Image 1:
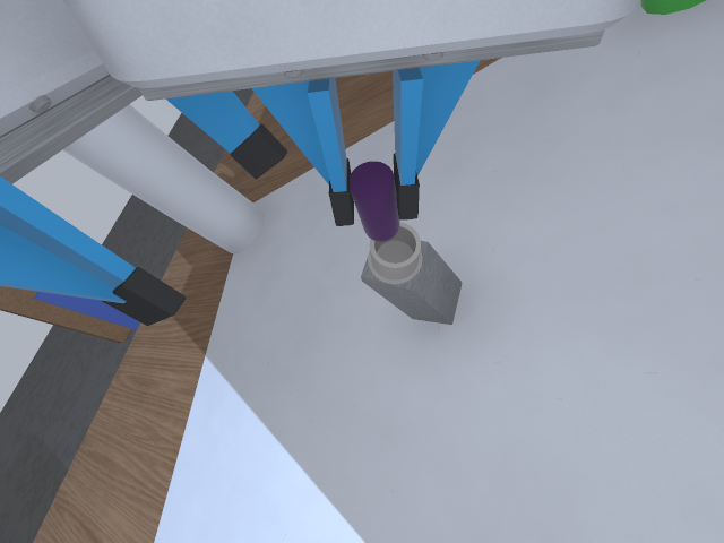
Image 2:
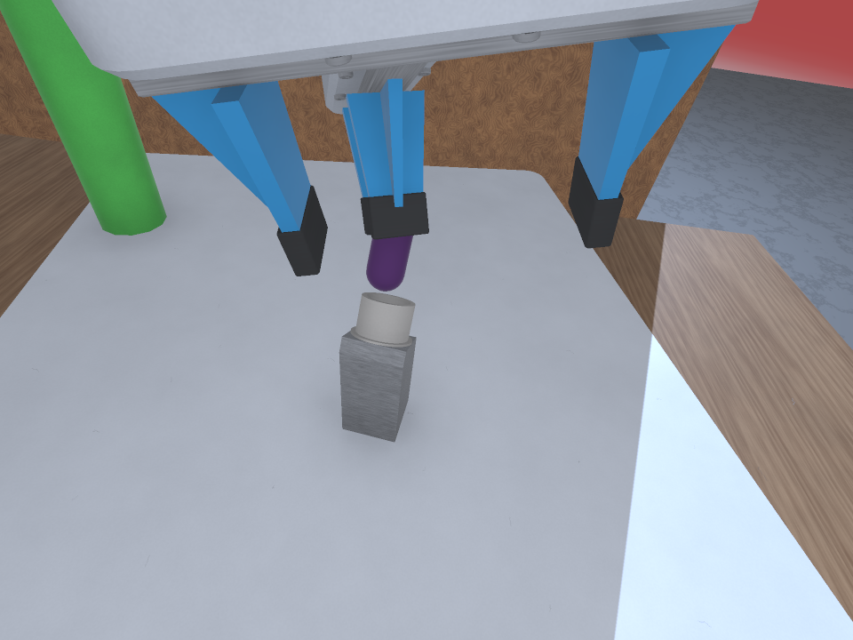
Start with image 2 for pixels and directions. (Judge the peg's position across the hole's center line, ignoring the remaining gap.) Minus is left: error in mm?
-3.7 mm
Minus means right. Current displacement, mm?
3.7 mm
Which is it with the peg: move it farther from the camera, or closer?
Move it farther from the camera, 5.8 mm.
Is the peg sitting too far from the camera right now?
No
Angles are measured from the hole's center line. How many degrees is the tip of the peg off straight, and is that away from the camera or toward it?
5°, away from the camera
